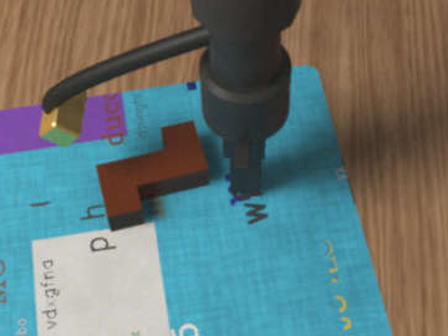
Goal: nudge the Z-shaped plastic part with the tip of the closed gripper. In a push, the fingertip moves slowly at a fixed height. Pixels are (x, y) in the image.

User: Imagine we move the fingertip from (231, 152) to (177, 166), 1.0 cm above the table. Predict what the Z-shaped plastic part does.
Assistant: It slides along with almost no turn.
